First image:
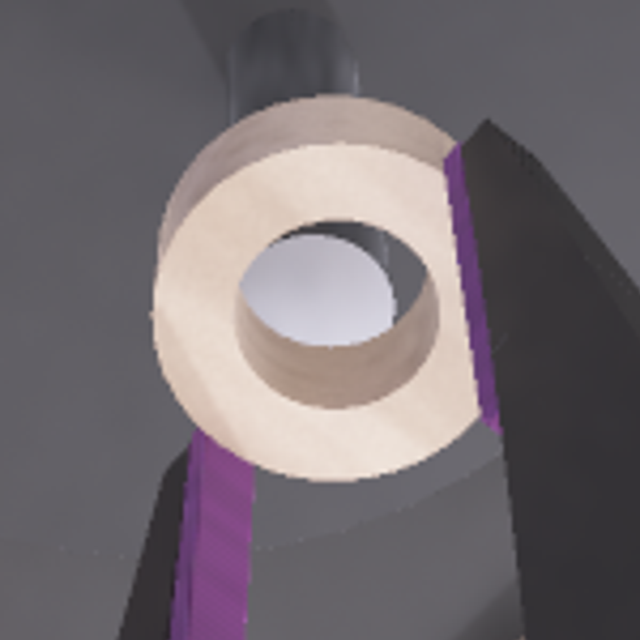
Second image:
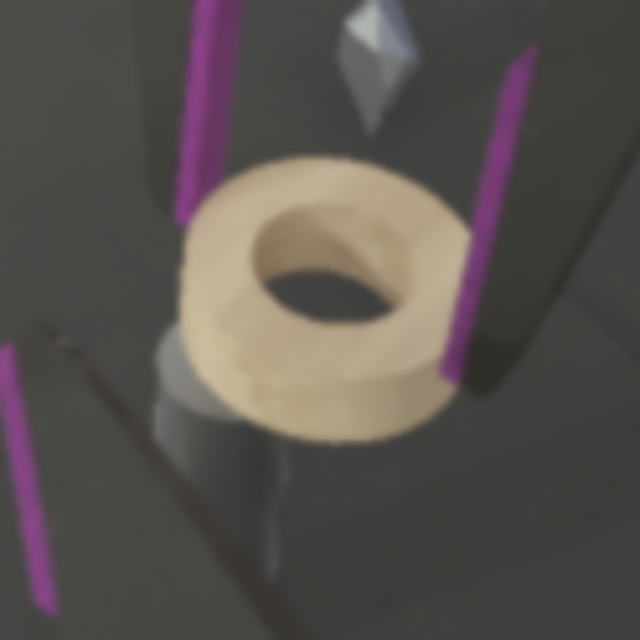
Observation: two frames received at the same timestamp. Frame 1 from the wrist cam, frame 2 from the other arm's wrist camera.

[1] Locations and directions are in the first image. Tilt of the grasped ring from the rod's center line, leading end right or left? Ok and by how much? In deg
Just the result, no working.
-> 1 degree right
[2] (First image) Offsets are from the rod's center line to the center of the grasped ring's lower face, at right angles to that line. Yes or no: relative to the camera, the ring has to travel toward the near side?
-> No
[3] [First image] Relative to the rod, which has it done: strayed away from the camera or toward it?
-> toward
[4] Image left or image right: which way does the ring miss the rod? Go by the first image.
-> Image right
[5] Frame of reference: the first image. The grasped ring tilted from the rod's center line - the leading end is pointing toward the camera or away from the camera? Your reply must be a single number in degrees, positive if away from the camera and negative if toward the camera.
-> +2
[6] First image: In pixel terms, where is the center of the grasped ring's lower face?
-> (332, 257)
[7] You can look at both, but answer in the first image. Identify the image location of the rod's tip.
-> (311, 310)
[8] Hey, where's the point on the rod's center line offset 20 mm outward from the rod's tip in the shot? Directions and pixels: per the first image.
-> (321, 432)
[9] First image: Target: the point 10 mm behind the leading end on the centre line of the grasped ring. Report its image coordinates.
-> (336, 312)
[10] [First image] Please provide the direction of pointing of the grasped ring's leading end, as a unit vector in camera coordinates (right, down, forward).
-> [-0.03, -0.23, 0.97]
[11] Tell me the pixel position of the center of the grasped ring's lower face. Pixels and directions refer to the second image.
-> (322, 328)
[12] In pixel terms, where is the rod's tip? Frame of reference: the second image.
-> (227, 362)
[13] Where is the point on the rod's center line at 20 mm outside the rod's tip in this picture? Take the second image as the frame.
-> (236, 243)
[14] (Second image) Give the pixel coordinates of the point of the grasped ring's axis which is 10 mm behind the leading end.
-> (332, 266)
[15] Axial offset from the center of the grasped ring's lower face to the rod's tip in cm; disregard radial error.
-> 0.79 cm
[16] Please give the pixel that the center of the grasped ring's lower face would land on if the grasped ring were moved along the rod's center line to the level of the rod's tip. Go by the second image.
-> (316, 374)
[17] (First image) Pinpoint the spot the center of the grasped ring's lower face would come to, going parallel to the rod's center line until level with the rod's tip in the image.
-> (327, 215)
